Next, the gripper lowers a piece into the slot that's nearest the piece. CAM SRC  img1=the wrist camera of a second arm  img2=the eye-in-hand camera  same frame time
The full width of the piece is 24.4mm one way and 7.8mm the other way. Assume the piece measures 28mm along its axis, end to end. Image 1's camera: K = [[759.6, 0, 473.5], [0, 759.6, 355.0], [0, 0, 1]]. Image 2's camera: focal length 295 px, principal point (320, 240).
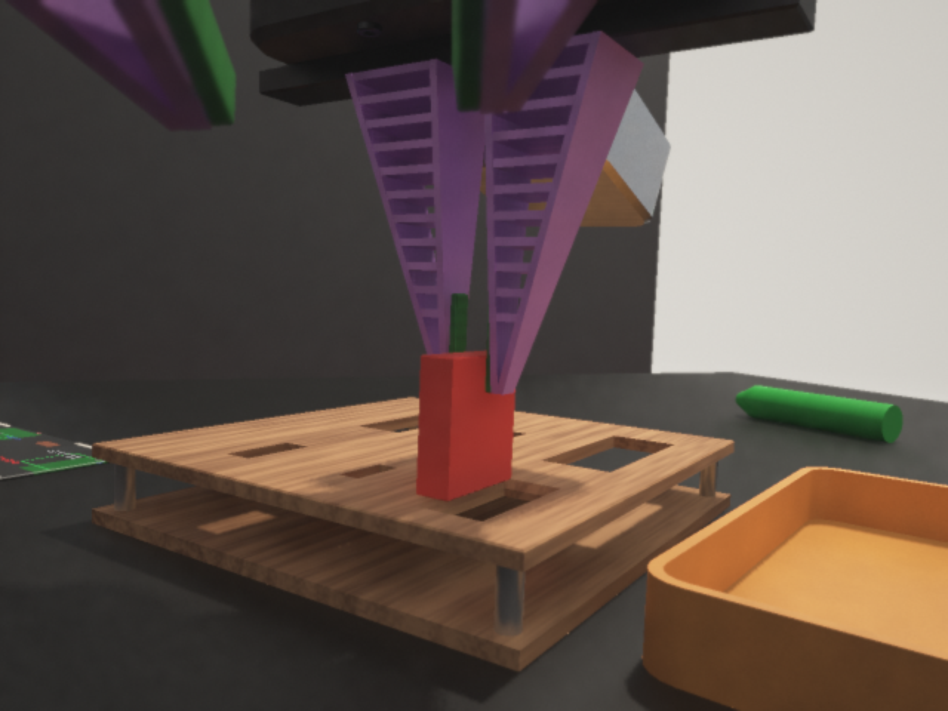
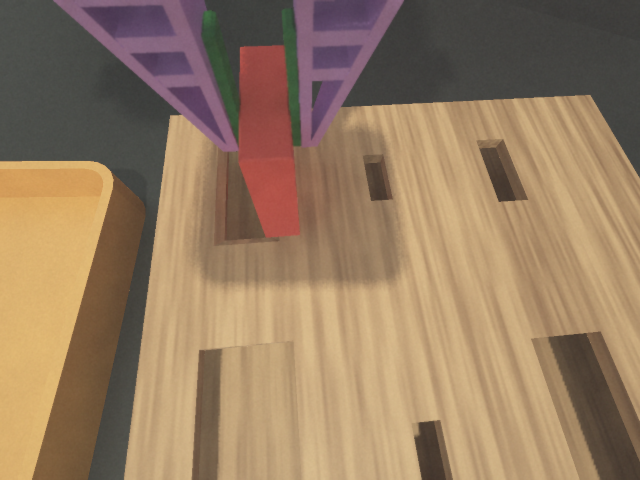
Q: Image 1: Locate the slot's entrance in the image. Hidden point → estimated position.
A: (493, 497)
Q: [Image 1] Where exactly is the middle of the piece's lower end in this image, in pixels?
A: (466, 486)
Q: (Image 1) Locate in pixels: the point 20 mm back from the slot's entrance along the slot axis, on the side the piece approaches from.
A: (497, 399)
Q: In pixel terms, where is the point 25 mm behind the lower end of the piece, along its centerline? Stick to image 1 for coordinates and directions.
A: (470, 369)
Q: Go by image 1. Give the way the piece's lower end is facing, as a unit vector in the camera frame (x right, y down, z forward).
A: [-0.04, 1.00, 0.08]
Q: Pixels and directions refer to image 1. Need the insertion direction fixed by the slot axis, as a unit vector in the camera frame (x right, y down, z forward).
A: [-0.04, 1.00, 0.08]
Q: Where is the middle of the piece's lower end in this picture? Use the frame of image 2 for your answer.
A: (280, 191)
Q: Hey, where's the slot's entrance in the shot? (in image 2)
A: (246, 185)
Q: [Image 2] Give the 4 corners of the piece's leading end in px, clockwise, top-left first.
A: (263, 152), (293, 150), (300, 235), (266, 238)
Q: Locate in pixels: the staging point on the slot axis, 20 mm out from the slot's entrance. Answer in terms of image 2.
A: (225, 126)
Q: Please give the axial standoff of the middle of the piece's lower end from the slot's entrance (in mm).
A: 0 mm
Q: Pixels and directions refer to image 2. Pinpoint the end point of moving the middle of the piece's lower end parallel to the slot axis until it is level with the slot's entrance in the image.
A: (280, 191)
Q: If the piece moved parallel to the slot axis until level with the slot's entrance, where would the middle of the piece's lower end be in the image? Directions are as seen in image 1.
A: (465, 487)
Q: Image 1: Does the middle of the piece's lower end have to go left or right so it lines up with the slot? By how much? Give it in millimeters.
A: right, 6 mm
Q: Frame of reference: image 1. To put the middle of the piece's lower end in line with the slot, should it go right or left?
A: right
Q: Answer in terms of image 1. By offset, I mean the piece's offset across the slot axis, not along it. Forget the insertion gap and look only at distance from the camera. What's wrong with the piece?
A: Too far from the camera.
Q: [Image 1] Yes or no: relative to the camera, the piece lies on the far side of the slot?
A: Yes
